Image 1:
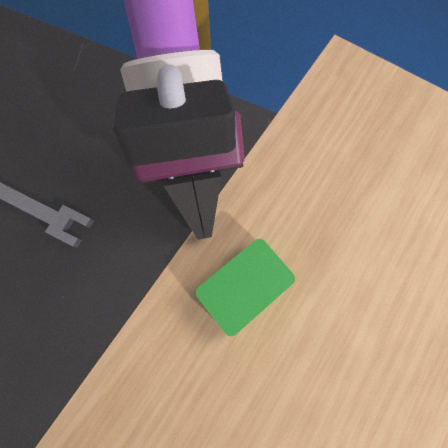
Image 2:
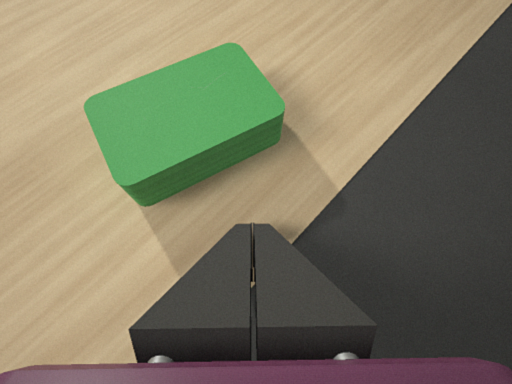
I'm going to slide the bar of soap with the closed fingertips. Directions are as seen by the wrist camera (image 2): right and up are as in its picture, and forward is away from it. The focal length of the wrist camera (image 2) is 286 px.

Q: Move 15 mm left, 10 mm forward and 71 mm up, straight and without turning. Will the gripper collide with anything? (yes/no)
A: yes

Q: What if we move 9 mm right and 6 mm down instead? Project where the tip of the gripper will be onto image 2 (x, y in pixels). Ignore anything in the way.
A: (273, 247)
